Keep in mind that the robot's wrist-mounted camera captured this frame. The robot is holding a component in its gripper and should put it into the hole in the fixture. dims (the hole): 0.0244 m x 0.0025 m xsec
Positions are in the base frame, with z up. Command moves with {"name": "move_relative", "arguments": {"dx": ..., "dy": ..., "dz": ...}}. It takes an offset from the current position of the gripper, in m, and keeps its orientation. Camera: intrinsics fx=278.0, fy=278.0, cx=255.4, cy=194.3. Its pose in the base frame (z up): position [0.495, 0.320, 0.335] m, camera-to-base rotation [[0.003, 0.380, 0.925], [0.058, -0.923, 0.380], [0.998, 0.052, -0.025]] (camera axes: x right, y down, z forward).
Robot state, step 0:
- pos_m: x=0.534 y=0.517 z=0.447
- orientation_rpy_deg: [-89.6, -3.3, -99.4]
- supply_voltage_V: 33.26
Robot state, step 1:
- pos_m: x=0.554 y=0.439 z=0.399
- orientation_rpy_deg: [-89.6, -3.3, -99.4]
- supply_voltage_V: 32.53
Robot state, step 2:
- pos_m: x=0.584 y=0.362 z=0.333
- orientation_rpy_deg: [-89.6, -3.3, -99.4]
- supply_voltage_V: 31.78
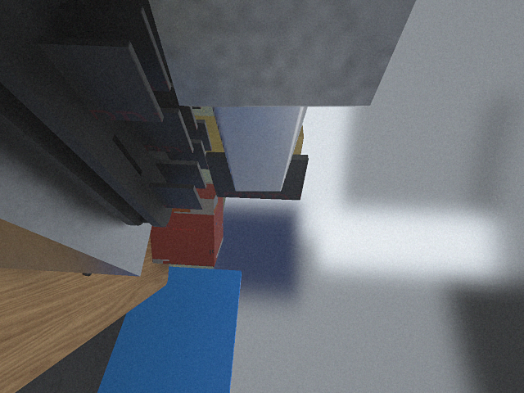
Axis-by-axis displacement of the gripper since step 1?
x=0.030 y=-0.077 z=-0.066
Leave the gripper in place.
{"name": "move_relative", "arguments": {"dx": 0.000, "dy": 0.000, "dz": 0.000}}
